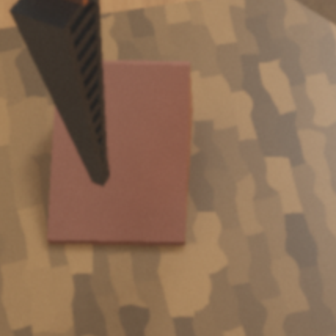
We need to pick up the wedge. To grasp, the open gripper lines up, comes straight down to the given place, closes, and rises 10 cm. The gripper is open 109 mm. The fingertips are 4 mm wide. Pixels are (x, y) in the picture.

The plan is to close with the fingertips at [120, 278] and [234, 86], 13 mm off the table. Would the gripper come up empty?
Yes.
